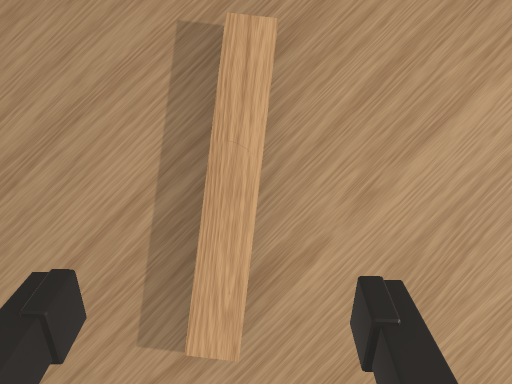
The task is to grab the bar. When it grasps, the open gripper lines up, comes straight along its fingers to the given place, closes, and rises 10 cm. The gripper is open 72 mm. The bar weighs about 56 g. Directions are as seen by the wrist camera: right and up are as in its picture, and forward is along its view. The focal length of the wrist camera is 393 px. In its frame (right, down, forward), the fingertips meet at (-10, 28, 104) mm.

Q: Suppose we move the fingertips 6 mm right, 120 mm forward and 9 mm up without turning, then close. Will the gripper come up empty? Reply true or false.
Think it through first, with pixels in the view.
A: Open fingertips: (186, 224) and (312, 227)
Their height above the table: 8 mm
Way in: clear.
The fingers overlap it by 14 mm from their tips.
Width at the pads: 29 mm
Once gripped, the pads press on it head-on.
Weight: about 56 g
Center of mass: (233, 185)
The pads can hold that.
Answer: false
